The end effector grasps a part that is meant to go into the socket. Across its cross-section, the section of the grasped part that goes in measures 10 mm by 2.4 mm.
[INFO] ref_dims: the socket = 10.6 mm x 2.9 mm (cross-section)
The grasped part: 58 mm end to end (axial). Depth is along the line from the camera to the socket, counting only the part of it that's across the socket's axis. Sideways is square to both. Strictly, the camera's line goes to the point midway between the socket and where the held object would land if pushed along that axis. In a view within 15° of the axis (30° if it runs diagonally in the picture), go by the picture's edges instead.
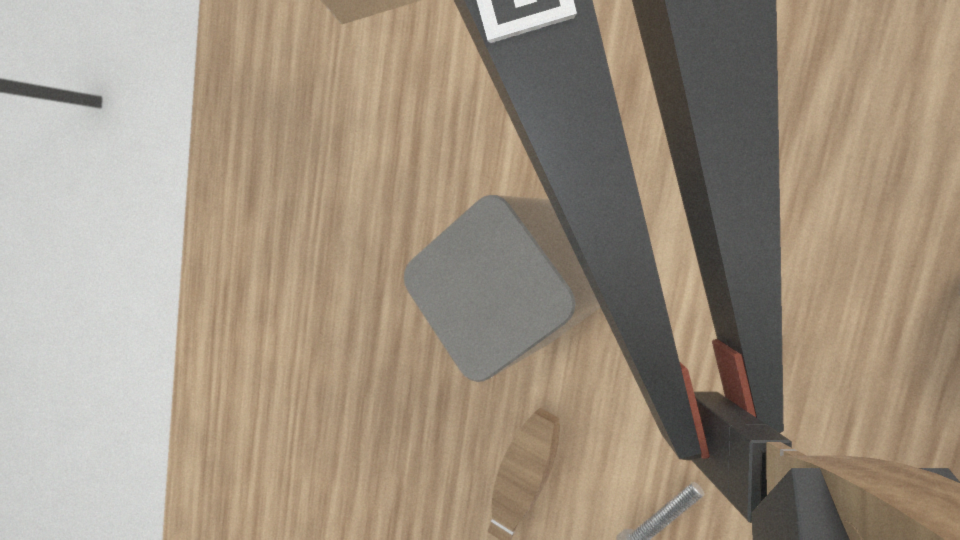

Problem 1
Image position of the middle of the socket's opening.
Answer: (770, 482)
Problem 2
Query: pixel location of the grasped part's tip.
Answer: (772, 469)
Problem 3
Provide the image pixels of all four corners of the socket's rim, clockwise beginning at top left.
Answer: (763, 453), (779, 453), (777, 510), (761, 511)
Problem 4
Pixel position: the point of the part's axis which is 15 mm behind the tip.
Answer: (820, 498)
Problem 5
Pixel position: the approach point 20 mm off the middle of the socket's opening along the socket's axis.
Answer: (836, 538)
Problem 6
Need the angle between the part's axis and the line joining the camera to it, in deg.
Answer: 30
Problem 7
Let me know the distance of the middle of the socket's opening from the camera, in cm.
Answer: 12.7 cm
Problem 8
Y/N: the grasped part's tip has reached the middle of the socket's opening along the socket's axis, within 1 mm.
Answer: yes
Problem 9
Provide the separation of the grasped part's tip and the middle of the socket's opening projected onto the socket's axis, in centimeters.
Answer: 0.06
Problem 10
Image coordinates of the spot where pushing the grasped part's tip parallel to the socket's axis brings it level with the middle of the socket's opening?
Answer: (771, 468)
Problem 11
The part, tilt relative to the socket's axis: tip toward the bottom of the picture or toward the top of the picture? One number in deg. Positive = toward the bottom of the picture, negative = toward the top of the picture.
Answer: 4
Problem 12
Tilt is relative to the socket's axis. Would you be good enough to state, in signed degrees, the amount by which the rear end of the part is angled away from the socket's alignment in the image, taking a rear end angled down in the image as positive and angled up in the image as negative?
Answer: -4°
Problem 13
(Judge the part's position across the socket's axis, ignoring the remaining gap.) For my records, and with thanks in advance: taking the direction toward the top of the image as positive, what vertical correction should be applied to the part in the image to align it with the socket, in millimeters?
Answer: -2.1 mm
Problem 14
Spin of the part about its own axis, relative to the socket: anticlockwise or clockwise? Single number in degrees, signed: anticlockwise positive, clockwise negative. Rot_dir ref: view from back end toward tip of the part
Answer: 0
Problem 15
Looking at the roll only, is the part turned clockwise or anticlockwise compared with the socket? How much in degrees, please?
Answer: 0°
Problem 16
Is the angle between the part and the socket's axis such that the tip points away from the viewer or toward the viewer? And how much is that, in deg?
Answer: 3° away
